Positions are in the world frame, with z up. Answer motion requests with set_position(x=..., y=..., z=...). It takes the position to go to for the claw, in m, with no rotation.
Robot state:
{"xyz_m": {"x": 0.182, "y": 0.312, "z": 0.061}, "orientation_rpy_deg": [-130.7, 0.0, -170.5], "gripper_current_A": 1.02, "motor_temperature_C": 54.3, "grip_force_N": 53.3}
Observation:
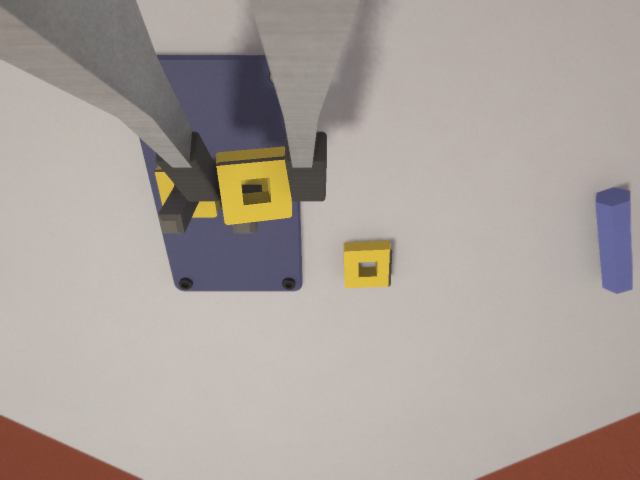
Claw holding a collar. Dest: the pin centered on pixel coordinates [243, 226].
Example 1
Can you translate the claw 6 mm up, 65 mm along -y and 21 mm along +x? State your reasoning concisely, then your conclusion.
Now at {"x": 0.182, "y": 0.312, "z": 0.061}
Move by {"x": 0.021, "y": -0.065, "z": 0.006}
x: 0.182 + 0.021 = 0.203
y: 0.312 - 0.065 = 0.247
z: 0.061 + 0.006 = 0.067
So: set_position(x=0.203, y=0.247, z=0.067)
